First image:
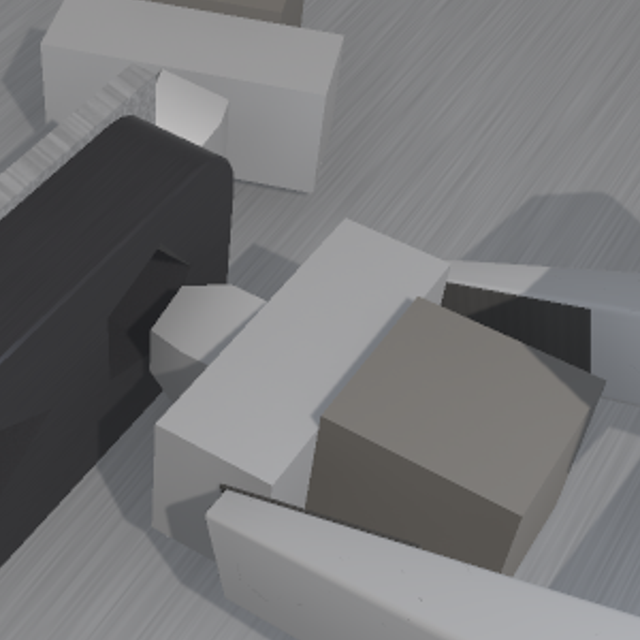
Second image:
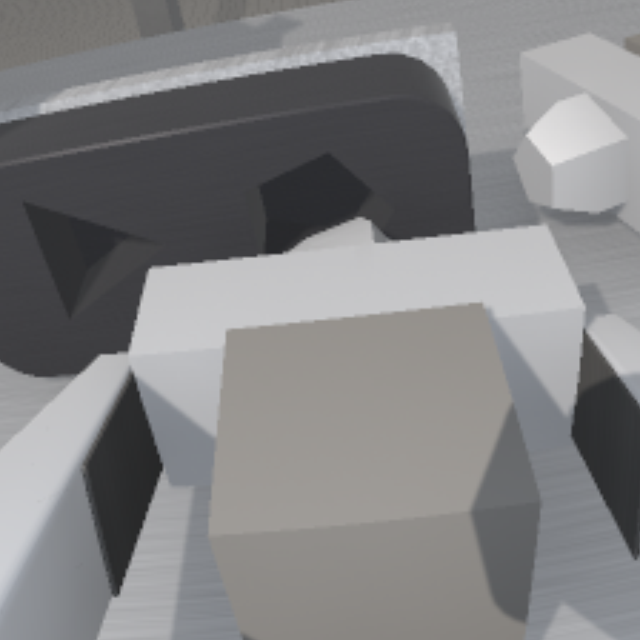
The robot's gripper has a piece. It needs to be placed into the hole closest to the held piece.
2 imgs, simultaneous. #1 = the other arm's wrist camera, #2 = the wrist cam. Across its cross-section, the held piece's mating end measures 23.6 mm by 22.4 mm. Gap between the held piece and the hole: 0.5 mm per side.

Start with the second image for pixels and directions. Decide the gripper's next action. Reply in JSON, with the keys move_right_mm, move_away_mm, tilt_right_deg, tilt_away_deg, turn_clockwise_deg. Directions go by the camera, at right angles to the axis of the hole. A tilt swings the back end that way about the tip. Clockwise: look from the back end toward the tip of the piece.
{"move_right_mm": -5.1, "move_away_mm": -6.0, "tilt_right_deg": -1, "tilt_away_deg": 1, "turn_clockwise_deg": -3}

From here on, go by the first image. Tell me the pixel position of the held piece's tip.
(172, 328)

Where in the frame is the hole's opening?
(146, 311)

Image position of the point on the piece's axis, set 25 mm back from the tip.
(298, 390)

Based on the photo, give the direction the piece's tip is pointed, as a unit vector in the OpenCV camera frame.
[-0.83, -0.44, 0.34]

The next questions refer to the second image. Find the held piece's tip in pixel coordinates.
(349, 258)

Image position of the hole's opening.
(316, 222)

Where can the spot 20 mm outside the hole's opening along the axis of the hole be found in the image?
(318, 295)

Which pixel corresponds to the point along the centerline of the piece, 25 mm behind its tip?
(359, 354)

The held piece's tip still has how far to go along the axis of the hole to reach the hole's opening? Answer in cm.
0.22 cm

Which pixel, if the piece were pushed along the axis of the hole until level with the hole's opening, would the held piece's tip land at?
(348, 250)

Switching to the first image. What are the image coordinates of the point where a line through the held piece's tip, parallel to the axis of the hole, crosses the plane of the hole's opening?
(161, 322)

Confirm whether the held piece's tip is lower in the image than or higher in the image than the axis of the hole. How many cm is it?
0.05 cm lower

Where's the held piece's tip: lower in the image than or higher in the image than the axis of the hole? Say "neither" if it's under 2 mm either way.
neither
